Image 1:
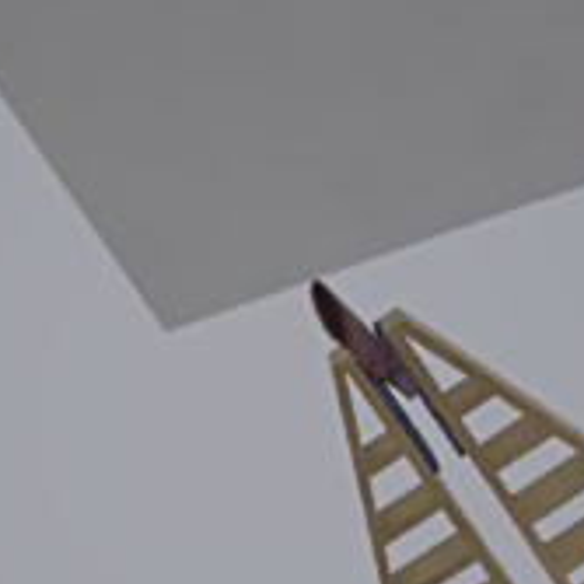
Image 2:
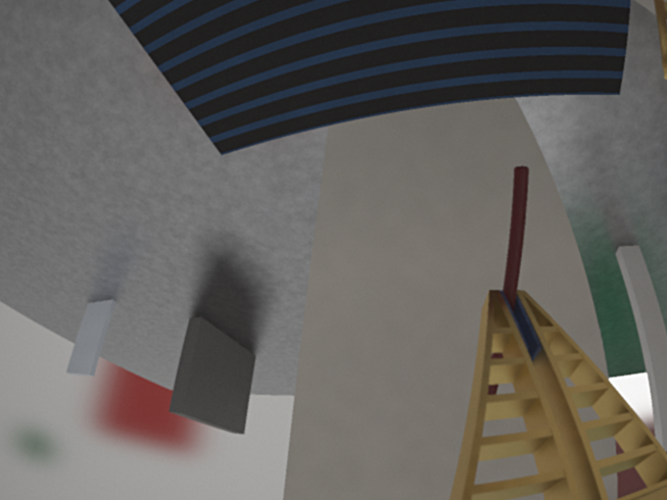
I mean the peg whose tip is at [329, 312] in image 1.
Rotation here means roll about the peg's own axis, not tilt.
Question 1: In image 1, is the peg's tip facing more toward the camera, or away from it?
Toward
